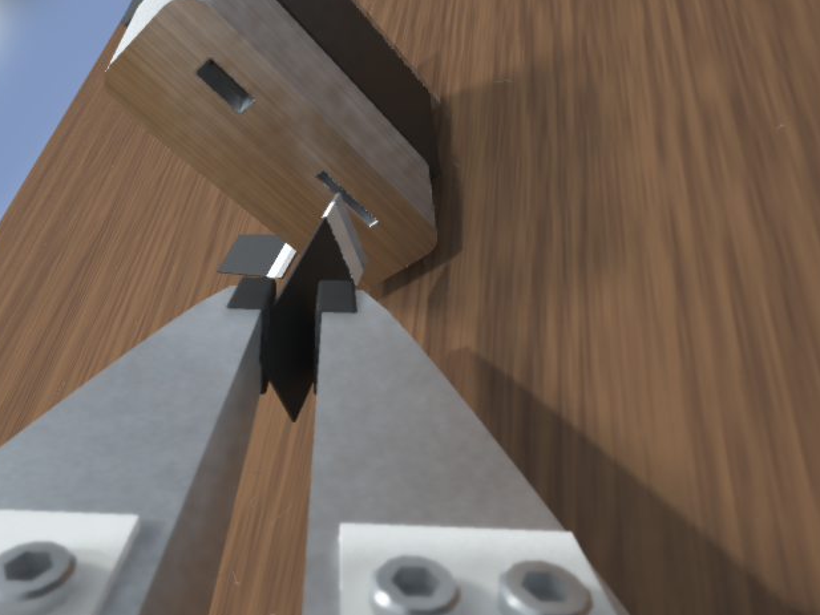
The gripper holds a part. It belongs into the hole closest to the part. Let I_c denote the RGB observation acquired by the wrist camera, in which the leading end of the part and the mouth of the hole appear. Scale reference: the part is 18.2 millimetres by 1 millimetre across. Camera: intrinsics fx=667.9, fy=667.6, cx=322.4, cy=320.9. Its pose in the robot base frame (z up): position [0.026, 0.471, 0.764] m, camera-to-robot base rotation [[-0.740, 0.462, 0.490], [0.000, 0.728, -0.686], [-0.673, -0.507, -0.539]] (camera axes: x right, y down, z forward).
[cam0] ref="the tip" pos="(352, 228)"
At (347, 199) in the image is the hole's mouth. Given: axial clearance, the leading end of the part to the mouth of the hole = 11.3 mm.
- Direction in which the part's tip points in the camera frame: [0.30, -0.63, 0.72]
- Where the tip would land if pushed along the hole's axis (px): (352, 197)
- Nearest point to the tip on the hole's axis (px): (347, 230)

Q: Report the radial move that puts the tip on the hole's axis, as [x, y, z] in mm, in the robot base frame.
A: [1.4, -0.1, 0.3]

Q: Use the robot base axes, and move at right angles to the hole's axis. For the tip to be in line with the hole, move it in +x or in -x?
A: +x

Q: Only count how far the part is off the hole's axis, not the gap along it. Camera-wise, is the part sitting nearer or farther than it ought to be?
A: nearer

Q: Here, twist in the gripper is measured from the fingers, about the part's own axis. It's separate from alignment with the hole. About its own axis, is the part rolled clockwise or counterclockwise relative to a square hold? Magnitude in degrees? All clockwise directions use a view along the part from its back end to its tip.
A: 24° counterclockwise

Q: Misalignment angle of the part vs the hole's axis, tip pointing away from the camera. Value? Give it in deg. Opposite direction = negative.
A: 8

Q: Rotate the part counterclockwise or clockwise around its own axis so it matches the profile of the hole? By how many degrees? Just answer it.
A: 19° counterclockwise

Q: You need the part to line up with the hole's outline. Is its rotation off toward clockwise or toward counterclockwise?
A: It's off toward clockwise.

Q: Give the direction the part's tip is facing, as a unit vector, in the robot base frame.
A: [-0.16, -0.95, -0.27]

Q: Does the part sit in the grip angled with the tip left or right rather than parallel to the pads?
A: Right

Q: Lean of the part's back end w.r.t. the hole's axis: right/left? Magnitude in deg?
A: 15° left

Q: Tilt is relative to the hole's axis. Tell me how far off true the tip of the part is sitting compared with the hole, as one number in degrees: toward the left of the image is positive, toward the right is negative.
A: -15°

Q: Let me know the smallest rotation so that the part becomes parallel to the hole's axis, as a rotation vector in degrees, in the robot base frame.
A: [-16, 1, 7]
